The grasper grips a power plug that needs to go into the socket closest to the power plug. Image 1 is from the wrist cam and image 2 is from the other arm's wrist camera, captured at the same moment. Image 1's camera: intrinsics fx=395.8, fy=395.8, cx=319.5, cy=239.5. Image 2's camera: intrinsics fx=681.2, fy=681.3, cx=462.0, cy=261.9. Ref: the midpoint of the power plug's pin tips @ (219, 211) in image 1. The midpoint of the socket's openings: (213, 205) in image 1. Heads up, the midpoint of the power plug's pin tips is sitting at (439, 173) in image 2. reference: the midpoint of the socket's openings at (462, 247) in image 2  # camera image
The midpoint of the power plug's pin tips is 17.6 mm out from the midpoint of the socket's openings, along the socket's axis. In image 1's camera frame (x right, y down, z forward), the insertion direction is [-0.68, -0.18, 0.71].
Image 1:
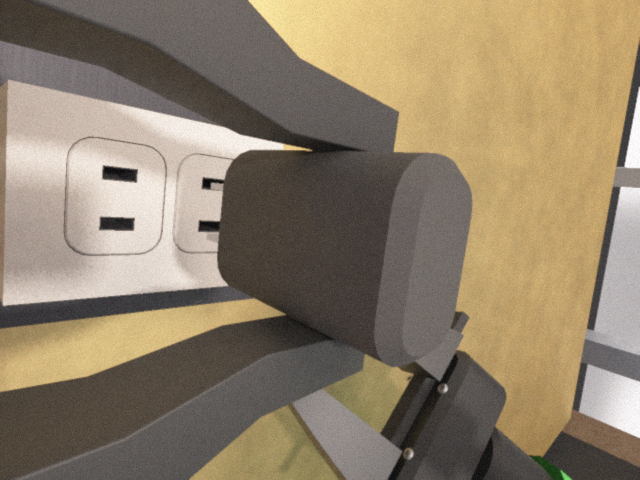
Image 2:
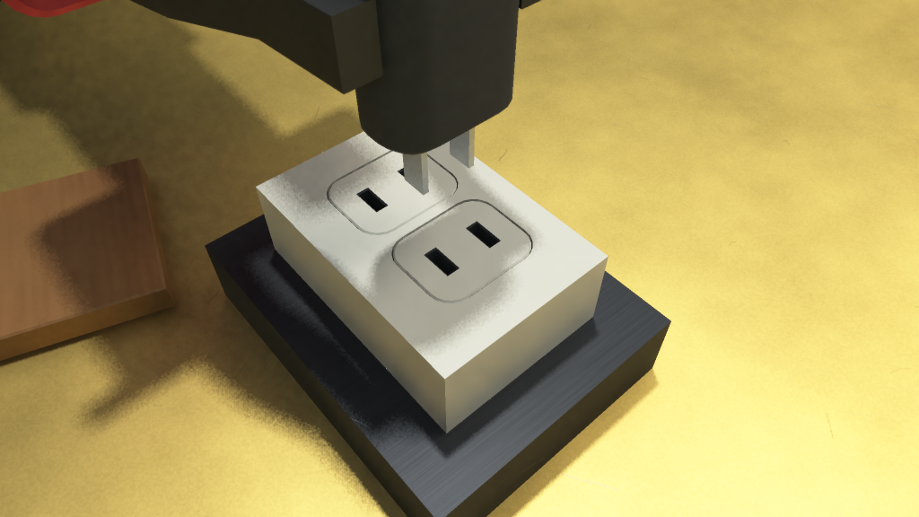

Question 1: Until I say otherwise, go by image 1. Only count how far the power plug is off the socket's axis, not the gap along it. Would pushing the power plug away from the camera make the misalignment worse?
No
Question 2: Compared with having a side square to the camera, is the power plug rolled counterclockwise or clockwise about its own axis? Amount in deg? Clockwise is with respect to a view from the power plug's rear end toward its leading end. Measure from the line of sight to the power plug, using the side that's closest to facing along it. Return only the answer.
counterclockwise, 10 degrees
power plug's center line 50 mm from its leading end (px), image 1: (368, 249)
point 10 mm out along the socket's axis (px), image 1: (230, 209)
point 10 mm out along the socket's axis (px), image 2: (462, 217)
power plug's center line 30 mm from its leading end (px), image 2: (436, 50)
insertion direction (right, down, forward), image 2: [0.00, 0.65, 0.76]
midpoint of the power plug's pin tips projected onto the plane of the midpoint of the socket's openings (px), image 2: (441, 229)
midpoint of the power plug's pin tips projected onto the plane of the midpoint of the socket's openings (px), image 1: (189, 204)
